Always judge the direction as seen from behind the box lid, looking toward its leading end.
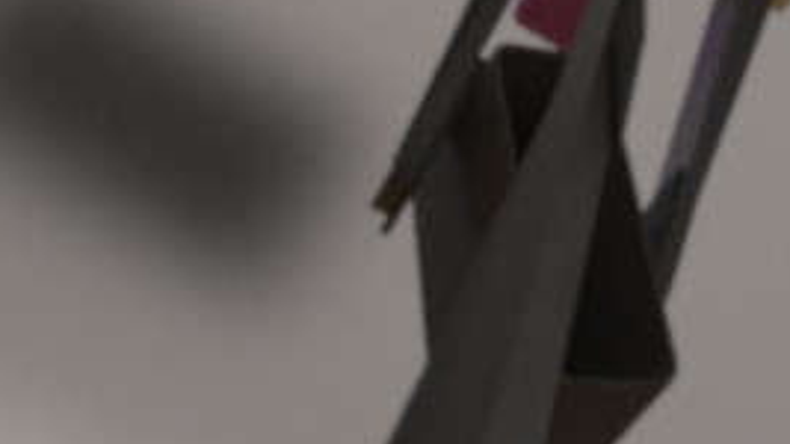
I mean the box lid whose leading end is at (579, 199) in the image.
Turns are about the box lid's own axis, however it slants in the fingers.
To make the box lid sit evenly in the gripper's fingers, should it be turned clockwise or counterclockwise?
counterclockwise
